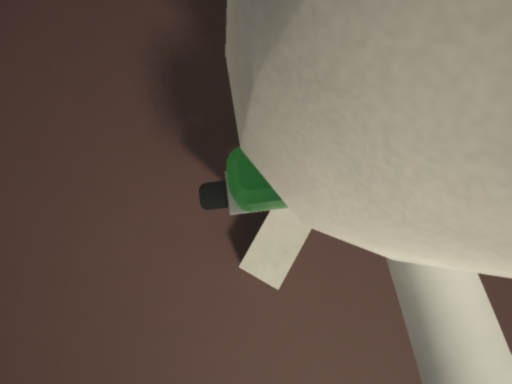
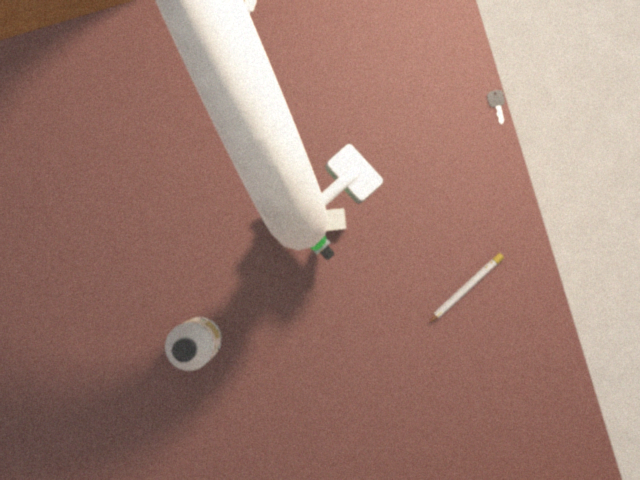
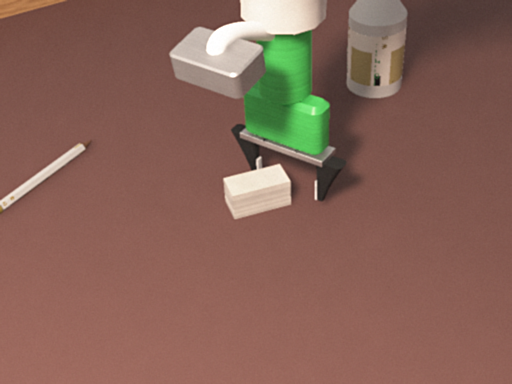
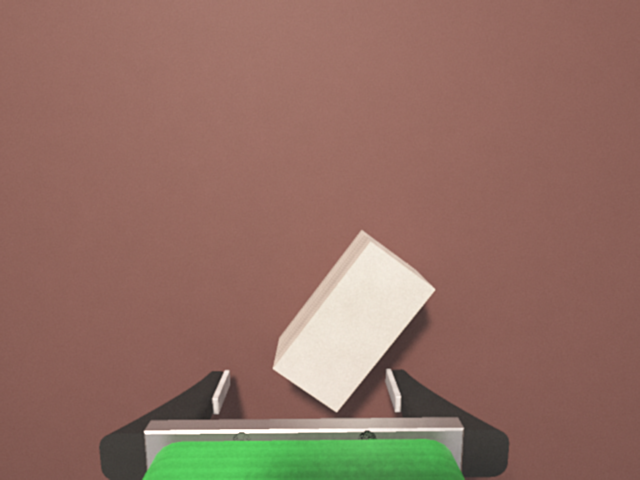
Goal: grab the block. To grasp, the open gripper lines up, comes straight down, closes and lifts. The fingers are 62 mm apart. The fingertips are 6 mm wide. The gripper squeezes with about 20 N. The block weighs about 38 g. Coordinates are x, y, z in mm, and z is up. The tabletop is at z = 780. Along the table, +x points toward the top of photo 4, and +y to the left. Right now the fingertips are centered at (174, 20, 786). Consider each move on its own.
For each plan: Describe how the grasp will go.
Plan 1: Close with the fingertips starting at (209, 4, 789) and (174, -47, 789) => A finger hits the block on the way in.
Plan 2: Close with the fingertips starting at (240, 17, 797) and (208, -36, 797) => It's held firmly, and lifts cleanly.
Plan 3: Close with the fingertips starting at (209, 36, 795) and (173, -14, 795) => It's held firmly, and lifts cleanly.
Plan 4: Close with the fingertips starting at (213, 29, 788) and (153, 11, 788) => A finger catches its edge, and pushes it aside.
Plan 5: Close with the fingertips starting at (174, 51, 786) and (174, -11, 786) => It slips out as the fingers close.
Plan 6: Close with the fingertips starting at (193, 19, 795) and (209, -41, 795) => A finger hits the block on the way in.
